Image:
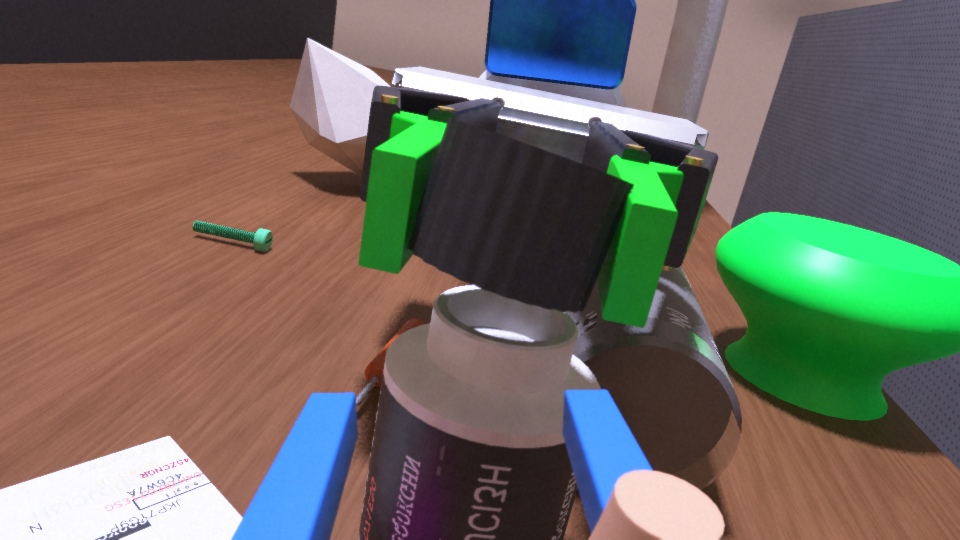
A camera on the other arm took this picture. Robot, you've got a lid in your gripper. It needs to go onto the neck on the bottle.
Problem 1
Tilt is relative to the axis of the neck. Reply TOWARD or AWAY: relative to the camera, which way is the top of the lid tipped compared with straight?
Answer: AWAY

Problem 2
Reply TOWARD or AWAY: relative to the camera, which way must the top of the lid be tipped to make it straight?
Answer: TOWARD

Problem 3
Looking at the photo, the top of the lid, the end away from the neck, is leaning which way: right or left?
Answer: right

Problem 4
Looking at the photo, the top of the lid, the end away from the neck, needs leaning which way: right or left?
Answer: left

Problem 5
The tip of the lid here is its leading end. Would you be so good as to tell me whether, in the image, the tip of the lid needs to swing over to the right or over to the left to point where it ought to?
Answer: It needs to swing 8° over to the right.

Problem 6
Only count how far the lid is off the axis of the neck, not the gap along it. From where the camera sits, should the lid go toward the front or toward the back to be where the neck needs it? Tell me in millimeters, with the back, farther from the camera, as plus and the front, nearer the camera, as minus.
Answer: +9.4 mm

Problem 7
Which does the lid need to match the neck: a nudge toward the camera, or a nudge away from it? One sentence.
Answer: It needs a nudge away from the camera.

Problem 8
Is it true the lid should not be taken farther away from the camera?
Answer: No

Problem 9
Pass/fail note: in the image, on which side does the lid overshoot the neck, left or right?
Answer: Left
